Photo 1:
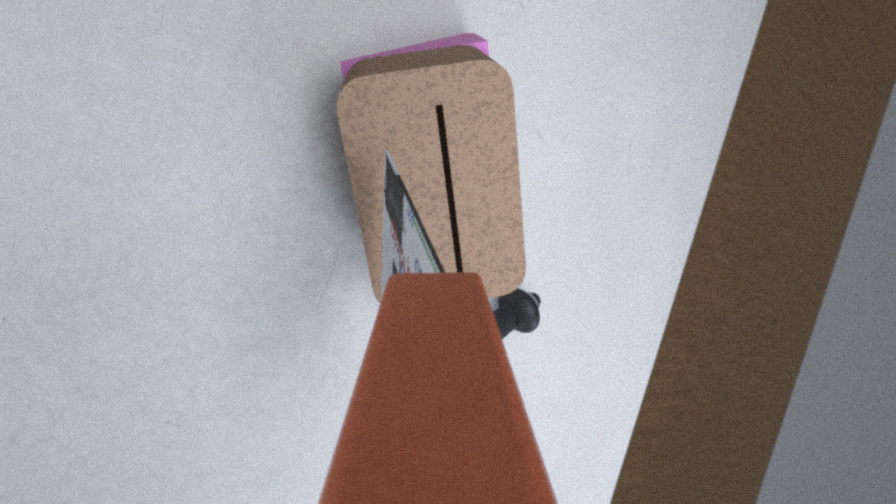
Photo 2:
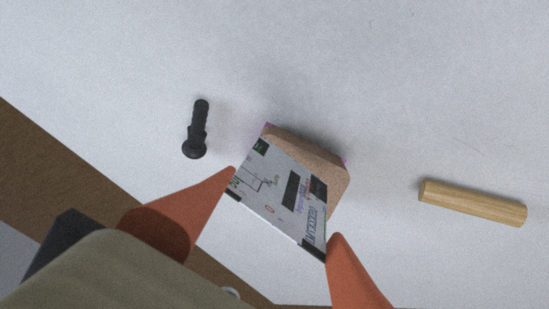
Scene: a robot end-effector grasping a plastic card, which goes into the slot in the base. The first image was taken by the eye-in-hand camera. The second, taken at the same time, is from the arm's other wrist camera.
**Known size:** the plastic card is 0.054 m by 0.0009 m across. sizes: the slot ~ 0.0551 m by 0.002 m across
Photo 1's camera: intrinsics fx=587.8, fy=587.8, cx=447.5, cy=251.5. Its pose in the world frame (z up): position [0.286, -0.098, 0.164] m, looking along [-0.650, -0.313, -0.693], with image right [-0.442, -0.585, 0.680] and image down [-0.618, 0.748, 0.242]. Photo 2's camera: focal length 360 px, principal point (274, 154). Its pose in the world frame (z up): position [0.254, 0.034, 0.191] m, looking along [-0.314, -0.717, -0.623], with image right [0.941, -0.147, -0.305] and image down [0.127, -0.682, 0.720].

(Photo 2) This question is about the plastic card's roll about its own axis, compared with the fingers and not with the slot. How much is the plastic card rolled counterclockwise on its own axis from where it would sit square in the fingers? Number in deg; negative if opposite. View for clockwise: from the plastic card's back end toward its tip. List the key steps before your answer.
Across its tip, its midline runs from (262, 136) to (325, 182)
Square in the fingers, that would run from (260, 138) to (326, 180)
So it's rolled about 4° clockwise
Answer: -4

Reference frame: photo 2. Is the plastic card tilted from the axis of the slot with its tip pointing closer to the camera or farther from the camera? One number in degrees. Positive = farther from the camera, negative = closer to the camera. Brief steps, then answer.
If it were straight, the plastic card would be seen about 15° from end-on
It's seen about 21° from end-on
Its back end leans 21 - 15 = 6° farther from the camera, so its tip points closer to the camera
Answer: -6

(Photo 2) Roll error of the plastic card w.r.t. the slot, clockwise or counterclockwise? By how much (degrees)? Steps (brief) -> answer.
Across its tip, its midline runs from (262, 136) to (325, 182)
Matched to the slot, that would run from (258, 142) to (329, 177)
So it's rolled about 11° clockwise
Answer: clockwise, 11°

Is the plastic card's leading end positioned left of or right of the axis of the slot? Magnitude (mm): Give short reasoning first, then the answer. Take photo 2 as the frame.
Tip at (294, 159), slot at (288, 183)
Gap along the axis ≈ 12.0 mm
Pushed straight in, it lands at (294, 155)
Its miss has a component of 4.6 px right
Scale that way ≈ 1.45 px/mm
Offset = 4.6 / 1.45 = 3.2 mm
Answer: right, 3.2 mm

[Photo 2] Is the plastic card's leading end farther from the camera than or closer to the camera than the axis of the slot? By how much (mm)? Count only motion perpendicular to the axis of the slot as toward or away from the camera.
closer, 20.6 mm

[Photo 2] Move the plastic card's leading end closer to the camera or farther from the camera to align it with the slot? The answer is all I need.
farther
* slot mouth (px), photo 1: (451, 202)
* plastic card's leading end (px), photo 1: (383, 248)
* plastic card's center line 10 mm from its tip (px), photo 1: (388, 265)
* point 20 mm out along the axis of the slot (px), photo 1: (459, 229)
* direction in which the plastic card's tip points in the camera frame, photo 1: [-0.22, -0.44, 0.87]
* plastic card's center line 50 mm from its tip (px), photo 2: (285, 192)
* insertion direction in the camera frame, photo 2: [0.06, -0.24, 0.97]
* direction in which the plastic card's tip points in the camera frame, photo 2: [0.15, -0.32, 0.93]
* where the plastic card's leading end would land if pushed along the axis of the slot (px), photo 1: (383, 231)
